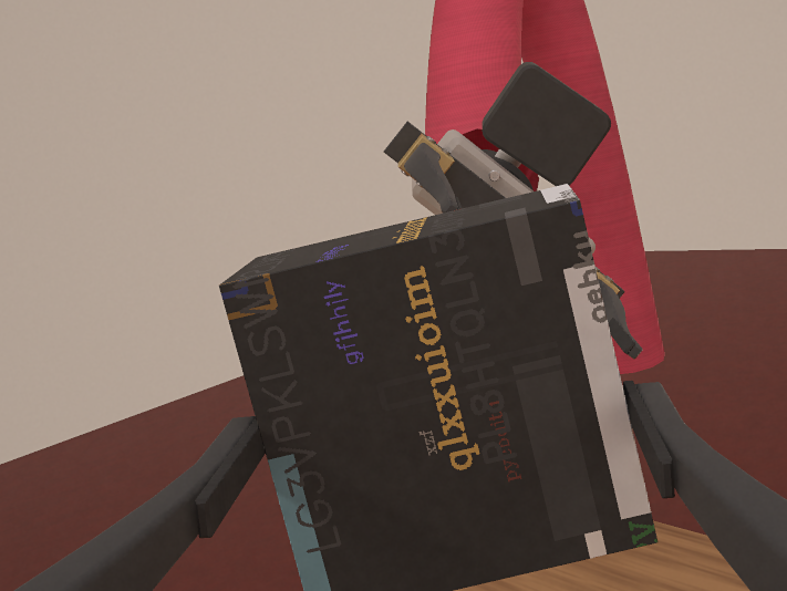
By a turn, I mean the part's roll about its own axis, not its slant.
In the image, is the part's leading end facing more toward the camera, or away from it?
Away
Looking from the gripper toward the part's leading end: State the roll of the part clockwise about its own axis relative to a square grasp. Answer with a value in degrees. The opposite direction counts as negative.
-9
